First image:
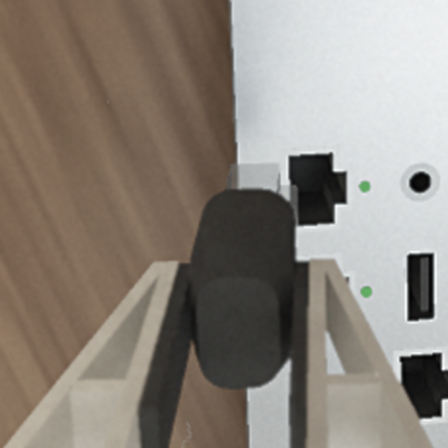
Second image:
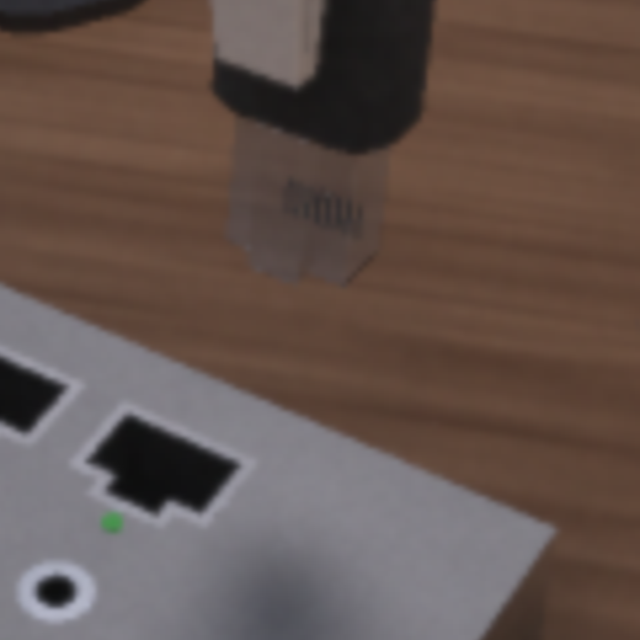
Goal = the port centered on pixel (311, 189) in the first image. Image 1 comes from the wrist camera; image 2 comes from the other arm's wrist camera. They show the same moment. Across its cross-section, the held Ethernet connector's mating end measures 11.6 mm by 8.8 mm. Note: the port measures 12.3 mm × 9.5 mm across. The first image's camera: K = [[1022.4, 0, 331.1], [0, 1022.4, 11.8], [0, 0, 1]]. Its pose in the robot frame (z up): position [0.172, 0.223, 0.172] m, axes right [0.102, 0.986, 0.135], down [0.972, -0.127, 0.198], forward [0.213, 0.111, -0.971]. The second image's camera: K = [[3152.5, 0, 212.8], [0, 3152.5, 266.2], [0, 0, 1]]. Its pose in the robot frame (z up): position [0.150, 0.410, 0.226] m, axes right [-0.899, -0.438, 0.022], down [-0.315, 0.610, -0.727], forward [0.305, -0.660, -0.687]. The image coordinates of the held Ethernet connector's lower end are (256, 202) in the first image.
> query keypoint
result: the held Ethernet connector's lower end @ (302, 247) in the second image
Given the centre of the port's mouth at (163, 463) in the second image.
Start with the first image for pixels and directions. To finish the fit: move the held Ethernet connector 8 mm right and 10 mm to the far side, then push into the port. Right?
No. Swing the held Ethernet connector's rear end 7.2 degrees right, pivoting on its tip. Then make that move, and push it straight in.
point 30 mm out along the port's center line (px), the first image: (337, 272)
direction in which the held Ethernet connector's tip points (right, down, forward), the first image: [-0.01, -0.23, 0.97]
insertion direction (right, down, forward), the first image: [-0.13, -0.20, 0.97]
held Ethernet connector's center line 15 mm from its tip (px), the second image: (316, 103)
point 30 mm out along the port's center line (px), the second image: (167, 219)
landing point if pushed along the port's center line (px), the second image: (292, 428)
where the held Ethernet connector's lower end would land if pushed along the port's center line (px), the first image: (247, 148)
